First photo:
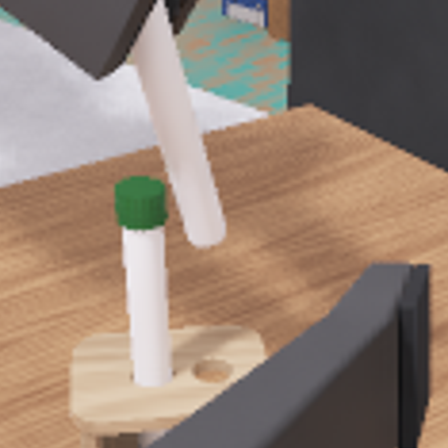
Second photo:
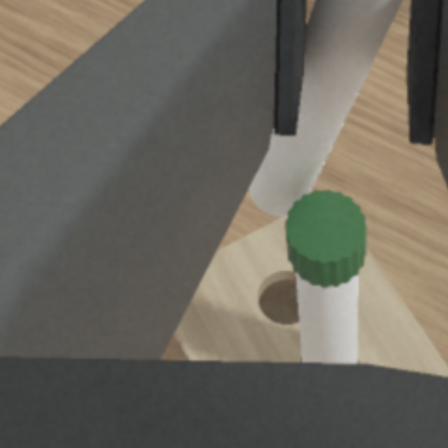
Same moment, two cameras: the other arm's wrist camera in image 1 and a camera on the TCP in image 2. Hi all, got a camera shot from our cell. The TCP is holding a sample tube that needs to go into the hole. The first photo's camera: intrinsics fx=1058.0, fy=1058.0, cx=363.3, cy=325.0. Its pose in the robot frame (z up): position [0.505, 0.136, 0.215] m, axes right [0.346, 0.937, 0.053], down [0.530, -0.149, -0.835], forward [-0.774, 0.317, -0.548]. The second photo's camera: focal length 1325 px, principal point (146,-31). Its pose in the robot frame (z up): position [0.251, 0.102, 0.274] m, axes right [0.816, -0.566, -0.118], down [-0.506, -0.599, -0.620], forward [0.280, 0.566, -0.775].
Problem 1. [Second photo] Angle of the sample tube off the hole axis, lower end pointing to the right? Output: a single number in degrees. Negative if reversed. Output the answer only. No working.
-10

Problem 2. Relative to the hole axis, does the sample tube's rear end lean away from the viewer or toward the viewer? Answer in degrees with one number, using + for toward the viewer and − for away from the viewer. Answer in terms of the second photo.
9
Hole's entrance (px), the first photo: (212,370)
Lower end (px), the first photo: (208,236)
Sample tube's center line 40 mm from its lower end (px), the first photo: (159,71)
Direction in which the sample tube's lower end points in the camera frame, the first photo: [0.14, 0.74, 0.65]
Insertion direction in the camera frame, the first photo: [-0.05, 0.83, 0.55]
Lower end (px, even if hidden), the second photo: (277,190)
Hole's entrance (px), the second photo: (286,297)
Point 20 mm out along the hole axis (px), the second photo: (281,241)
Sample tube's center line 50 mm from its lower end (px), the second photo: (344,32)
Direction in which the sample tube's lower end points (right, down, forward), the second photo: [-0.06, 0.50, 0.86]
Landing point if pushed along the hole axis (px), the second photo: (287,297)
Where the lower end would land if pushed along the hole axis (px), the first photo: (212,370)
